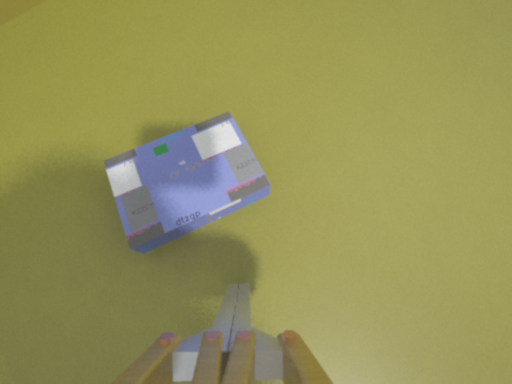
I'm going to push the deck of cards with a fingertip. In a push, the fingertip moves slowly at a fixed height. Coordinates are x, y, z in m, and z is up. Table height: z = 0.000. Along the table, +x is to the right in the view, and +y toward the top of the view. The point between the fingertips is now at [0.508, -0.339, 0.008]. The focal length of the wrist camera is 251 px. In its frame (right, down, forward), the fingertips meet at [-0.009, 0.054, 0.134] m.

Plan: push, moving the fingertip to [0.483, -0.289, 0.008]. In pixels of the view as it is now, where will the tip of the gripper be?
[200, 203]

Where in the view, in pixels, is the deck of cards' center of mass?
[188, 178]

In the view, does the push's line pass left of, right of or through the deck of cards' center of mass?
Through it

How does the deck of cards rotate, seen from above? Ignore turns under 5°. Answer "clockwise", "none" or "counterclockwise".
none

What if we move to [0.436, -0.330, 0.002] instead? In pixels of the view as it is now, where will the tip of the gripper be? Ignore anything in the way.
[113, 276]
